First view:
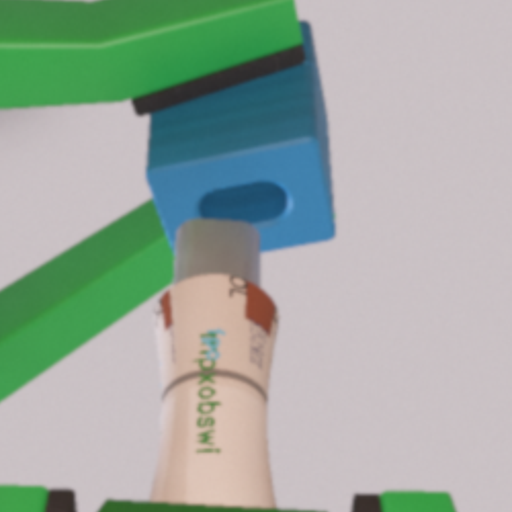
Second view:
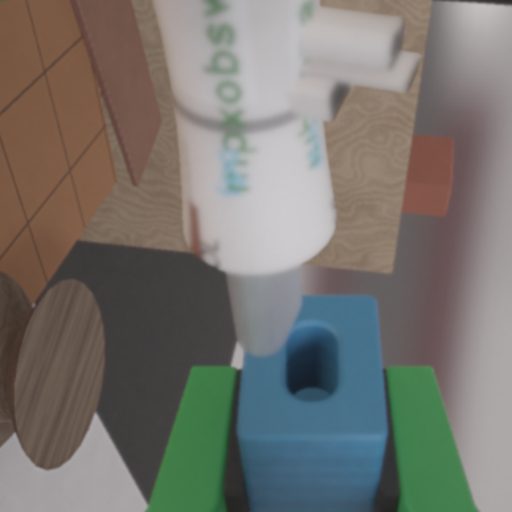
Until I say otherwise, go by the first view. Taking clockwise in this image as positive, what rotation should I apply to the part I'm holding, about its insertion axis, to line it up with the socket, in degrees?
-18°
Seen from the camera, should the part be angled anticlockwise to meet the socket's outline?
Yes
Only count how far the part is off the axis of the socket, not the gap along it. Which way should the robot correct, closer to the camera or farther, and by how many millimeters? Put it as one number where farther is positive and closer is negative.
+3.7 mm
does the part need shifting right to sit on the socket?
yes
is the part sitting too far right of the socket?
no
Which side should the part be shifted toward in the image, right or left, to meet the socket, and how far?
Right, 3.0 mm
